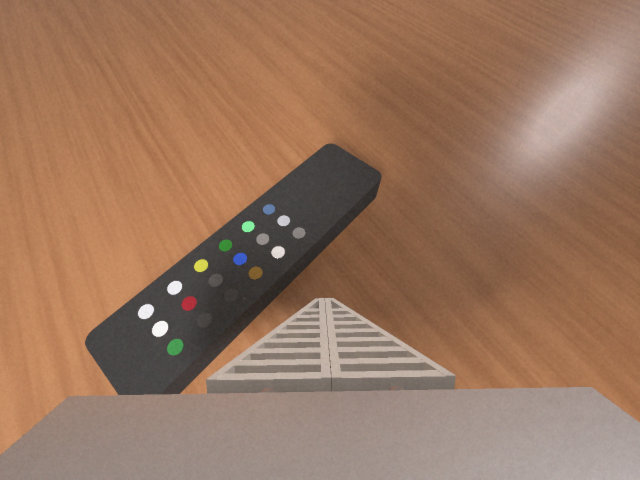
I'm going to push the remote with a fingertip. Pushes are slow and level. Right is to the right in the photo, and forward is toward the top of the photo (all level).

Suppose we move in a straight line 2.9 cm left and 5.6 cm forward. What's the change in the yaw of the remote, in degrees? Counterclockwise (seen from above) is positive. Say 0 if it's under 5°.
24

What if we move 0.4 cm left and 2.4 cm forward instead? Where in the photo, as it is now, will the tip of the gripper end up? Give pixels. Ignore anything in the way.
(317, 269)

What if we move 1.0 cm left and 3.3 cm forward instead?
(306, 255)

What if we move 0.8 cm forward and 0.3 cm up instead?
(324, 298)
